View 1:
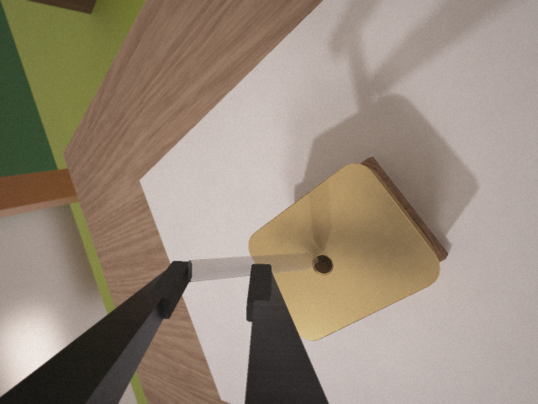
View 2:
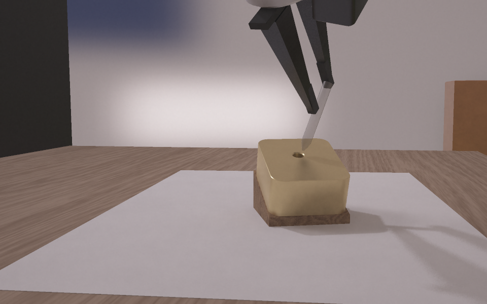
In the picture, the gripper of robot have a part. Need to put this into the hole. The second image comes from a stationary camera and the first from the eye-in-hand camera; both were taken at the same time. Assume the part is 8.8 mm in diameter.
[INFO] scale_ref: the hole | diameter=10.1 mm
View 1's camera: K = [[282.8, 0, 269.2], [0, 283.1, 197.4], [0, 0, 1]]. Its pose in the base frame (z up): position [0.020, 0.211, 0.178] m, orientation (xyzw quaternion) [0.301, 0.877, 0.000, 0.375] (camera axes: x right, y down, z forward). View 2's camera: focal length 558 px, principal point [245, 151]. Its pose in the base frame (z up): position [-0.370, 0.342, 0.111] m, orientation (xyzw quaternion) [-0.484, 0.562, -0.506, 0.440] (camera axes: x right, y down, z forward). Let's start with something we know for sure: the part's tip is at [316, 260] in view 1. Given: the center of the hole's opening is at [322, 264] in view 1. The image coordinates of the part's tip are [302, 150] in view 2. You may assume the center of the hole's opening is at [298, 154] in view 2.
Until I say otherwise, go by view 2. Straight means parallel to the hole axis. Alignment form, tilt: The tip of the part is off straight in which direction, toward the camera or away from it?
The tip is off straight by 31° toward the camera.

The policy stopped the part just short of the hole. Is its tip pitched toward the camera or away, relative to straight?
Its tip is pitched toward the camera.

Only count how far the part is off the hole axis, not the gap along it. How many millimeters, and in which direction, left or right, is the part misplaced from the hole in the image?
4 mm, right

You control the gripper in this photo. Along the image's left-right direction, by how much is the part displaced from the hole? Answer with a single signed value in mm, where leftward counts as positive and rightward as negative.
-4 mm

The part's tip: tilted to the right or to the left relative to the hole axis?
left

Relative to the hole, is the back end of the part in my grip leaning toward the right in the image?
Yes

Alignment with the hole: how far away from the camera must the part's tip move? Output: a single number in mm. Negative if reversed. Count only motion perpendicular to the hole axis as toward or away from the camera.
-1

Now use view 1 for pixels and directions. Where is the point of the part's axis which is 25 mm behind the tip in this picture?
[276, 263]

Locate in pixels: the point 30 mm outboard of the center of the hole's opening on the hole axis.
[304, 281]

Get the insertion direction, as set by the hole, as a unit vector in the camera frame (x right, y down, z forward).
[0.44, -0.03, 0.90]

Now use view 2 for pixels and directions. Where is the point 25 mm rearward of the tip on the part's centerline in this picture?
[312, 125]

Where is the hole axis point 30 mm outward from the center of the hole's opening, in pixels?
[301, 124]

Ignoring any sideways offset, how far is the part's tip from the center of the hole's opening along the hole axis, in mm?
4 mm

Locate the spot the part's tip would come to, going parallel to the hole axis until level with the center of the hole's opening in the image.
[302, 155]

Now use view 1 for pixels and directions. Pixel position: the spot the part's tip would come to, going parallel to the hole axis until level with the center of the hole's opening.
[319, 258]
